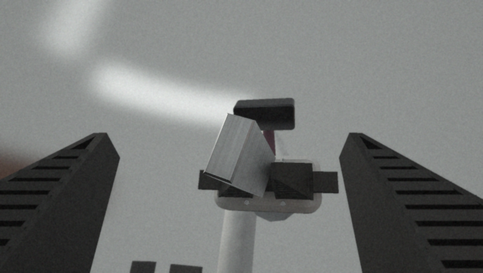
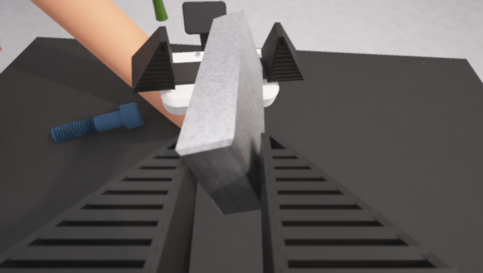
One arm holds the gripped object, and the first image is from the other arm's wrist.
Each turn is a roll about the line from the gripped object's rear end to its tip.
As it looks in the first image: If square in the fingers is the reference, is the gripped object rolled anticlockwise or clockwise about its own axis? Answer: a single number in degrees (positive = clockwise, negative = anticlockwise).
+18.0

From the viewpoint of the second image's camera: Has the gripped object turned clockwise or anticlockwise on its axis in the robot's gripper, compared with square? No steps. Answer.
anticlockwise
